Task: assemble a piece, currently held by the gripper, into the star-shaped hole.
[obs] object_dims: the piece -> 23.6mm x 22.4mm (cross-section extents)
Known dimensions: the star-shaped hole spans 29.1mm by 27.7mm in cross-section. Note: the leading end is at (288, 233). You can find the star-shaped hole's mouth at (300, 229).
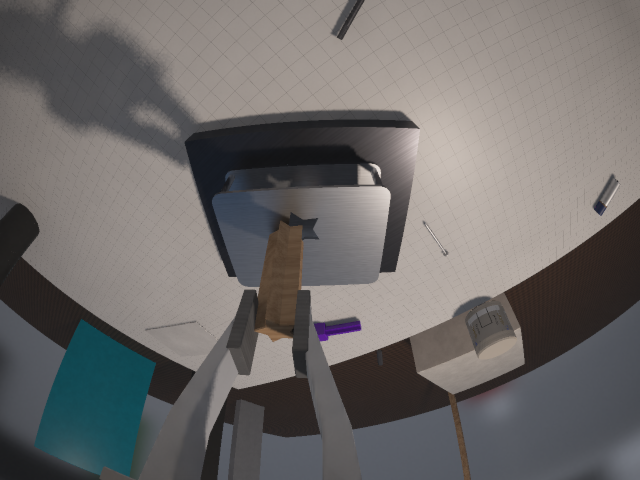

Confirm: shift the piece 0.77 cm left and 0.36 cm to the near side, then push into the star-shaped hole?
No. That move goes the wrong way. Move the piece 0.77 cm right and 0.36 cm to the near side. Then guide it straight in.

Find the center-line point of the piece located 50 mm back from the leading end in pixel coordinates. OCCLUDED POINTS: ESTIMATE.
(280, 294)

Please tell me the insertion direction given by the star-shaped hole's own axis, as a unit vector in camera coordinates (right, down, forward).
[-0.01, -0.65, 0.76]

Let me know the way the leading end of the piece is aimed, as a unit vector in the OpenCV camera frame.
[-0.01, -0.65, 0.76]

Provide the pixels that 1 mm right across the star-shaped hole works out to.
1.5

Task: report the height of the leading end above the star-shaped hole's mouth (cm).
0.11 cm

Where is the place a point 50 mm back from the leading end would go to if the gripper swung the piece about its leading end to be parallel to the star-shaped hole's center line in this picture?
(280, 294)

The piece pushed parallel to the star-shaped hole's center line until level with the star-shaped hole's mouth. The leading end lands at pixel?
(288, 232)
